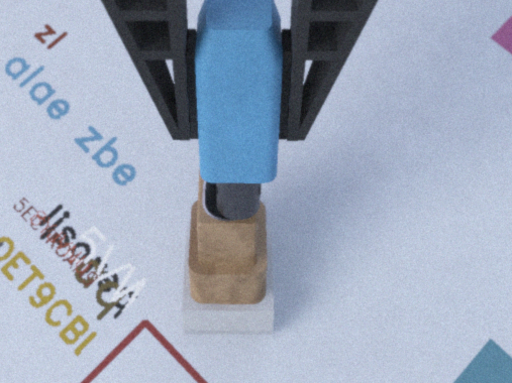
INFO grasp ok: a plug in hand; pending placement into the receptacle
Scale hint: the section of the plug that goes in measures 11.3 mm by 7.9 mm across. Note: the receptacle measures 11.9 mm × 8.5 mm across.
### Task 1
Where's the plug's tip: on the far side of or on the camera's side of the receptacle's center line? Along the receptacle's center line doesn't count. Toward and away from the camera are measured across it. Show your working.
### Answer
Tip at [238, 196], receptacle at [227, 193]
Gap along the axis ≈ 2.1 mm
Pushed straight in, it lands at [238, 203]
Its miss has a component of 9.4 px towards the camera
Scale that way ≈ 4.19 px/mm
Offset = 9.4 / 4.19 = 2.2 mm
Final answer: Camera's side
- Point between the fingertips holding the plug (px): [238, 127]
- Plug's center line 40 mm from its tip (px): [238, 30]
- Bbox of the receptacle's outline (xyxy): [204, 170, 250, 219]
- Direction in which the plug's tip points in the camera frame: [0.01, 0.73, 0.68]
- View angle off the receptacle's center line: 39 degrees
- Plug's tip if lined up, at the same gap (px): [227, 186]
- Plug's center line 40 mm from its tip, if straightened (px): [238, 30]
